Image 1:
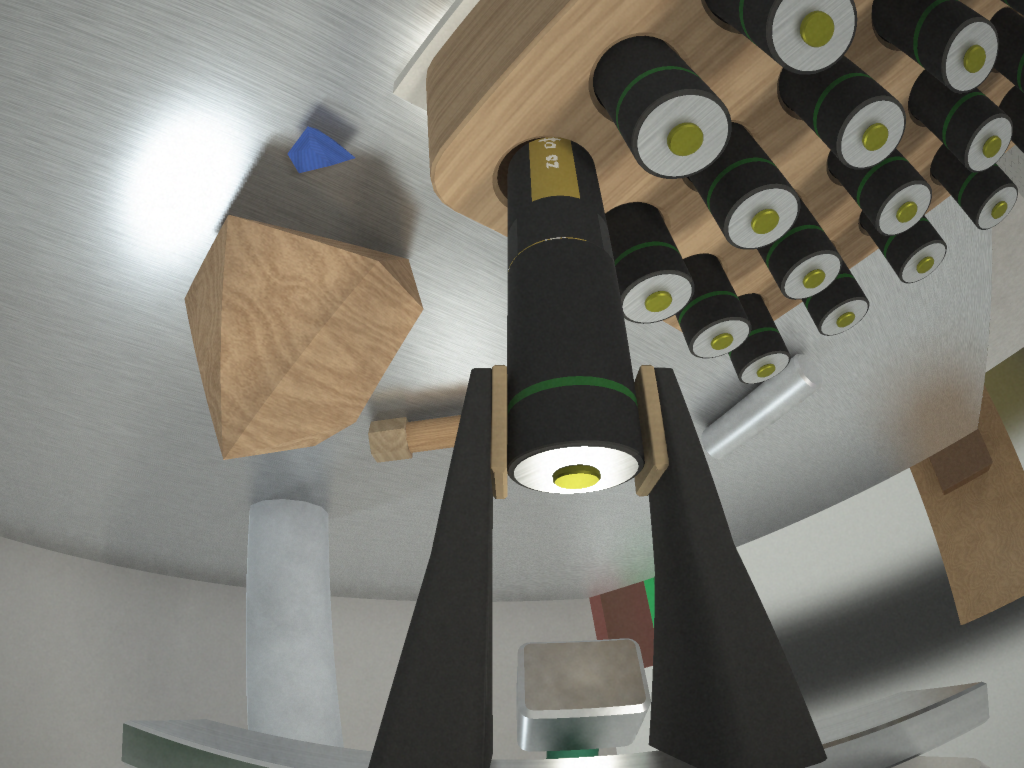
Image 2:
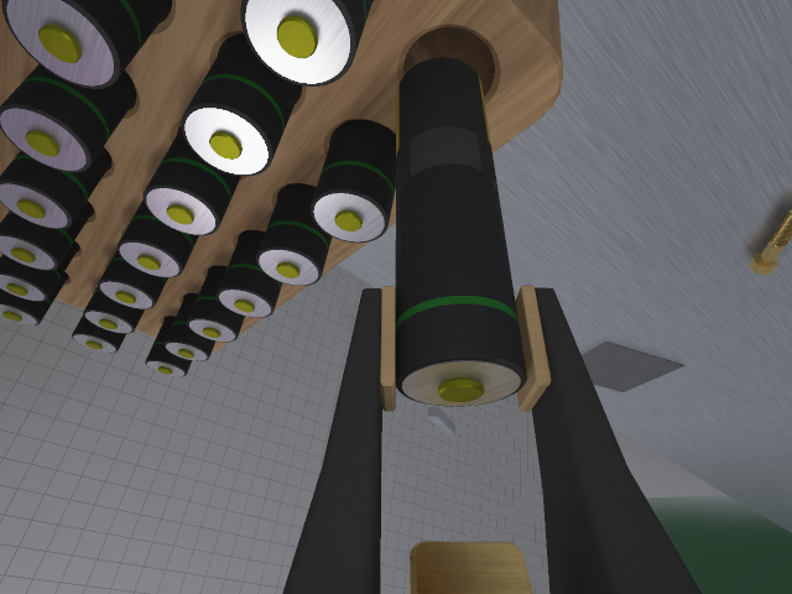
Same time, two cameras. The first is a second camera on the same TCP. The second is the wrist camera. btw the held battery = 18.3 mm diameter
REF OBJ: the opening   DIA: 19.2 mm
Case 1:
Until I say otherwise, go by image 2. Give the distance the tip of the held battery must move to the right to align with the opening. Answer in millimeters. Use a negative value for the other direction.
+1.2
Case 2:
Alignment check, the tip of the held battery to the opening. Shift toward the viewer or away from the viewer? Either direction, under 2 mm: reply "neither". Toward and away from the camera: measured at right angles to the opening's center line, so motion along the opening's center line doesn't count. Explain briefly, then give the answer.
Image 2: leading end at (439, 97), opening at (448, 76)
Image 1: leading end at (551, 172), opening at (542, 177)
Let g be the gap along the axis, d the offset away from image 2's camera, and s the offset to the right in image 2
s ≈ -1.2 mm
In image 2 it looks 4.1 mm out along the axis: 0.55 g + 0.84 d + 0.01 s = 4.1
In image 1 it looks -0.4 mm out along the axis: 0.6 g - 0.75 d - 0.27 s = -0.4
Solving: g = 2.7 mm, d = 3.1 mm
Answer: Toward
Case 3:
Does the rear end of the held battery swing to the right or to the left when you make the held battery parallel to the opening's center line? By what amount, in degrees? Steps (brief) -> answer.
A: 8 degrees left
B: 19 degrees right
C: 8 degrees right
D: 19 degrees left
Leading end at (439, 97)
50 mm back along its center line: (453, 295)
If it were straight, that would be at (409, 293)
The difference has a component of 44.4 px to the right
At about 6.37 px/mm, that's 44.4 / 6.37 = 7.0 mm
Its rear end leans asin(7.0 / 50) = 8° that way, so its leading end points to the left
Answer: A
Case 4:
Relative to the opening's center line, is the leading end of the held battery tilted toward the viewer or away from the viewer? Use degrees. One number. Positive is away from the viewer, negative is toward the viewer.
+1
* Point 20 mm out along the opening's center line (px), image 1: (561, 238)
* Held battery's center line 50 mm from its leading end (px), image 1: (569, 376)
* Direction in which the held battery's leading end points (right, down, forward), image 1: [0.00, -0.85, 0.53]
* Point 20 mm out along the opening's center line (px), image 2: (439, 140)
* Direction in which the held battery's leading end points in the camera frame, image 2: [0.00, -0.85, 0.53]
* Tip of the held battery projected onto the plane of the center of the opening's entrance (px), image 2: (440, 89)
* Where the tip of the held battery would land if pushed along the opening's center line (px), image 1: (549, 165)
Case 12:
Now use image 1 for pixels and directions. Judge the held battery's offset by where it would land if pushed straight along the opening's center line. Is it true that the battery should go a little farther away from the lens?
Yes
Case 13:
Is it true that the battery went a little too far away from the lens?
No
